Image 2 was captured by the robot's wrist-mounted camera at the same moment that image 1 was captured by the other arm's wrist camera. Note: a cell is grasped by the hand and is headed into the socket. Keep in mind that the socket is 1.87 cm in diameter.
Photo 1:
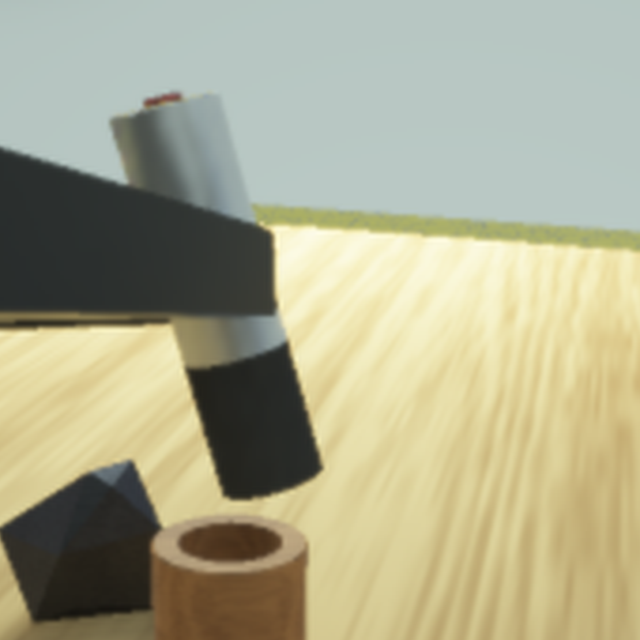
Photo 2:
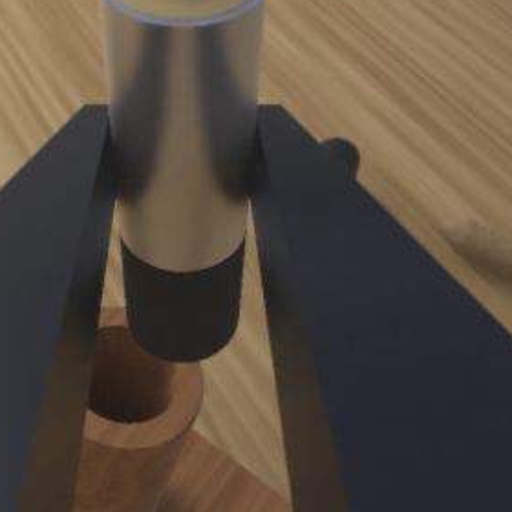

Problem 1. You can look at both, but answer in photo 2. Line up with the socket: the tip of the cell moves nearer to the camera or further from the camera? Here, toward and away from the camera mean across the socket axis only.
nearer

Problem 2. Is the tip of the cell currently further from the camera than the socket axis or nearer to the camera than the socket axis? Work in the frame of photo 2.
further

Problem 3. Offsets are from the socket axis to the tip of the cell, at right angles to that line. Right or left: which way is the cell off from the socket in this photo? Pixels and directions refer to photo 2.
It's off to the right.

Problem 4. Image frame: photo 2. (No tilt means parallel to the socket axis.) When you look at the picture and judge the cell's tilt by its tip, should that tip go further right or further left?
The tip should go further left.

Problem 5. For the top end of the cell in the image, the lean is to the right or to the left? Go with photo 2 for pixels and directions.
left

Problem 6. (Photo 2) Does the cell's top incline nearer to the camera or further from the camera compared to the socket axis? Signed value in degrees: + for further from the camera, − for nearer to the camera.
-11.1

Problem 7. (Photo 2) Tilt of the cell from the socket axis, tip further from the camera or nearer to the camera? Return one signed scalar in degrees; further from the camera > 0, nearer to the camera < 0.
+11.1
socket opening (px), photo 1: (230, 541)
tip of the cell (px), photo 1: (273, 482)
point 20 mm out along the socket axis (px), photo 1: (229, 435)
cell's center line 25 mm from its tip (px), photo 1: (233, 344)
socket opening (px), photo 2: (123, 371)
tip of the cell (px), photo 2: (182, 312)
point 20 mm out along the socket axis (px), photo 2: (151, 291)
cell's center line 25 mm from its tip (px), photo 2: (182, 212)
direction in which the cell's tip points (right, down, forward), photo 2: [0.00, 0.75, 0.66]
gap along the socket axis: 12.2 mm
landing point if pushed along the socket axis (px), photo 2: (165, 359)
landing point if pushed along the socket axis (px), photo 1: (273, 546)
